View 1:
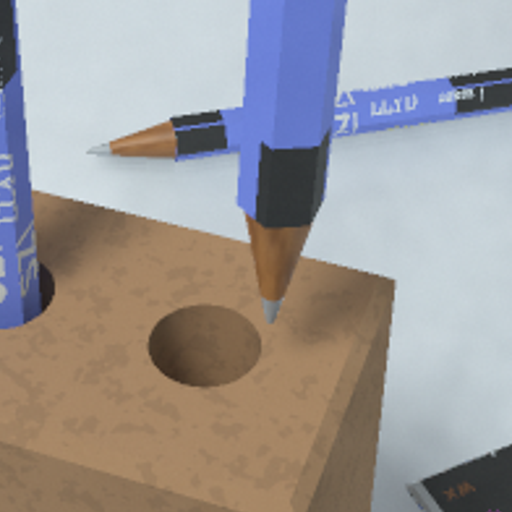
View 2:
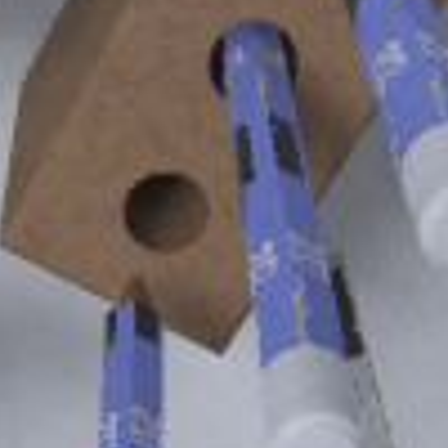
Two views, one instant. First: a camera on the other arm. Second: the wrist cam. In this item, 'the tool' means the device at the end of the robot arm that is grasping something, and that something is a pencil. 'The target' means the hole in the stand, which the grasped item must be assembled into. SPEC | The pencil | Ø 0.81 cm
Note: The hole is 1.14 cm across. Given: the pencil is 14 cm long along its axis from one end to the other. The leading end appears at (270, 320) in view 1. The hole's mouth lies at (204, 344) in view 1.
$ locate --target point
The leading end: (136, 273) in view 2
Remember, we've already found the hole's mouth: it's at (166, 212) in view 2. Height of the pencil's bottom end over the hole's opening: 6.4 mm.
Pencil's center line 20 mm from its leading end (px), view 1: (284, 161)
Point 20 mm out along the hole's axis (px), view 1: (205, 193)
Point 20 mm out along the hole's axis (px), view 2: (168, 275)
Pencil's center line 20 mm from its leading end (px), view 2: (134, 346)
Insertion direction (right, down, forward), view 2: [0.00, -0.51, 0.86]
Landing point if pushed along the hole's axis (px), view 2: (136, 253)
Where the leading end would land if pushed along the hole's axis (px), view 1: (268, 366)
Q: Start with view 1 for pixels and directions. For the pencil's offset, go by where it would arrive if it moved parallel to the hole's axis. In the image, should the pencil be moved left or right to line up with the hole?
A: Left
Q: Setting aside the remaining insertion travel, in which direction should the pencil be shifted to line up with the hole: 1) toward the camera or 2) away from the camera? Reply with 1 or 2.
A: 2
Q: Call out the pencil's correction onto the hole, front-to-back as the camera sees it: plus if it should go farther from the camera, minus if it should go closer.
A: +2.7 mm
